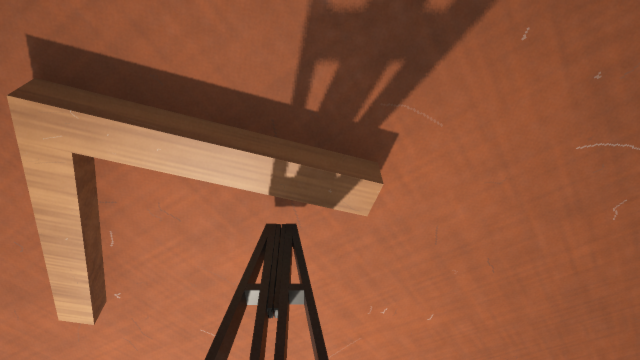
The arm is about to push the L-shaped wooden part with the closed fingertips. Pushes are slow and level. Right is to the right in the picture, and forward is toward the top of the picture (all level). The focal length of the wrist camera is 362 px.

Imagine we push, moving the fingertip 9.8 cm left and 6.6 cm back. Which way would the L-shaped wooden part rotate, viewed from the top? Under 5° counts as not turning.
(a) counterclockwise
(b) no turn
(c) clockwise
b

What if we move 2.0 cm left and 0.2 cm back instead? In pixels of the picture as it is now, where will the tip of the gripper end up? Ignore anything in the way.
(227, 232)
